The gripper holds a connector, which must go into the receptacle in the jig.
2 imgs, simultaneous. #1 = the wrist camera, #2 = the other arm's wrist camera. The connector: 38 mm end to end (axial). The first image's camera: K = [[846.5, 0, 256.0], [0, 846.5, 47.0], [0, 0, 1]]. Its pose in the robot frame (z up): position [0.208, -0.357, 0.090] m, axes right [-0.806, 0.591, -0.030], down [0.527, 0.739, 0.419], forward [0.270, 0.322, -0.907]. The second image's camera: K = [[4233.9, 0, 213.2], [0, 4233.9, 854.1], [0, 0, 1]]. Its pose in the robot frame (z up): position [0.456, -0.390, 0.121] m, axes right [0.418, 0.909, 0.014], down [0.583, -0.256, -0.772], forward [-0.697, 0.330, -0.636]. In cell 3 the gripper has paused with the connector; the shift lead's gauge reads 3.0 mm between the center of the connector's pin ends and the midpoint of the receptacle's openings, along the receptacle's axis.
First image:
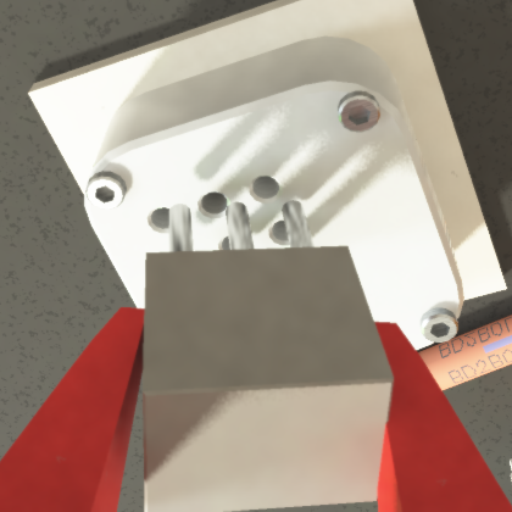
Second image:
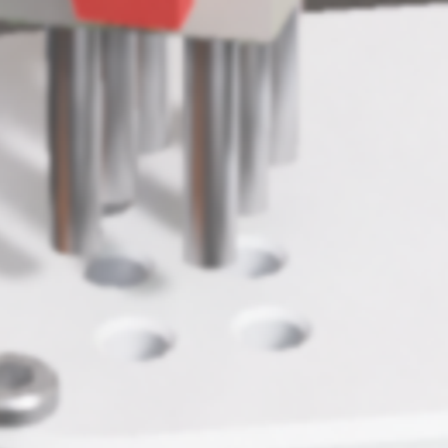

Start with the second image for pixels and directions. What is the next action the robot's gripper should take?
Tilt the connector's rear end 8° towards the camera, pivoting on its tip. Turn it 23° counterclockwise, as seen from its rear end. Shift the connector 2.0 mm towards the camera. Then guide it straight in.
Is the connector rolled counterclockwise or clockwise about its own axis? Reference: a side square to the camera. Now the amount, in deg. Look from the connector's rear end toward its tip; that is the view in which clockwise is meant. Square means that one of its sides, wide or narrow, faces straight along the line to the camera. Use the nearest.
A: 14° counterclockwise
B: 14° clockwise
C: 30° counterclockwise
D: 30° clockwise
B
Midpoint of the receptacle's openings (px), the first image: [224, 226]
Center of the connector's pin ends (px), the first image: [235, 235]
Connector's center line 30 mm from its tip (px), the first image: [258, 393]
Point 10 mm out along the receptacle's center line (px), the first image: [219, 271]
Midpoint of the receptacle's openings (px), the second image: [182, 261]
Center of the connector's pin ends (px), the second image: [176, 200]
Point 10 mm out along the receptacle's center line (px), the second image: [183, 113]
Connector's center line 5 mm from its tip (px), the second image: [176, 120]
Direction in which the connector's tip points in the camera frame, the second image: [0.00, 0.85, 0.52]
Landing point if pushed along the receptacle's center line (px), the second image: [176, 244]
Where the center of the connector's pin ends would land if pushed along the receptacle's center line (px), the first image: [236, 222]
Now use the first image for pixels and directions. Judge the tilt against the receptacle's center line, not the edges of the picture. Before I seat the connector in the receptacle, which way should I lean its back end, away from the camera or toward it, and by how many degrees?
Away from the camera, by 3 degrees.
